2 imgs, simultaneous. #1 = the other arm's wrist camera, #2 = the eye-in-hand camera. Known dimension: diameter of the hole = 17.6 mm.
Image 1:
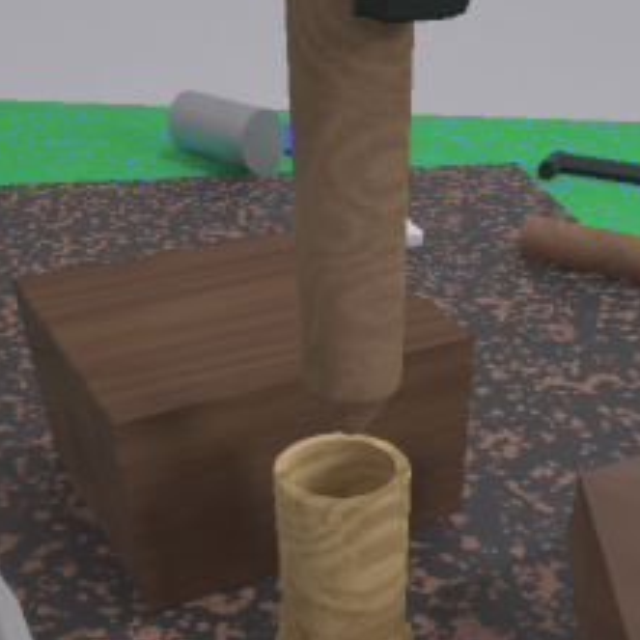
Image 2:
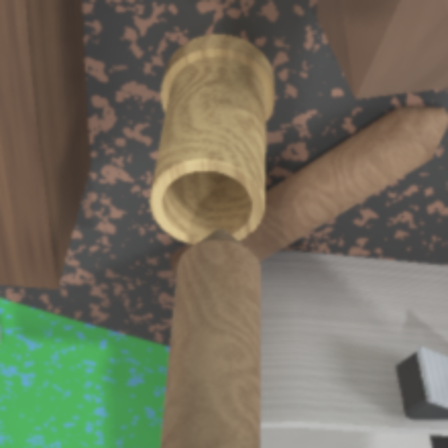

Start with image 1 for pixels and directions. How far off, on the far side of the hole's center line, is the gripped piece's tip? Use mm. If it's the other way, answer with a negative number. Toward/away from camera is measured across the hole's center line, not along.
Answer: -2.6

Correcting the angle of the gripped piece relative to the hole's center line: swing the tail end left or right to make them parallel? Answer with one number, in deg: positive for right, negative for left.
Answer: 0

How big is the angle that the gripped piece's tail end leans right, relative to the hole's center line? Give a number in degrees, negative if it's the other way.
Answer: 0
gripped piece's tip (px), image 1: [351, 430]
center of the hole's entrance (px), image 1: [341, 467]
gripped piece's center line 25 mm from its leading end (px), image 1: [351, 267]
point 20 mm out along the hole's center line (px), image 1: [339, 350]
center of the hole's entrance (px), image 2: [207, 206]
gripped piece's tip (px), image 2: [221, 235]
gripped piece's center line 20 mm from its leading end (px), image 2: [216, 318]
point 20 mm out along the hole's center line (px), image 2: [200, 281]
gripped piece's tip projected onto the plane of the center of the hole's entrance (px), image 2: [223, 206]
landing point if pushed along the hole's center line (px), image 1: [352, 476]

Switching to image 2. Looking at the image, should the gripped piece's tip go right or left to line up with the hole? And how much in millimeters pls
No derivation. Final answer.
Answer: 3.1 mm left
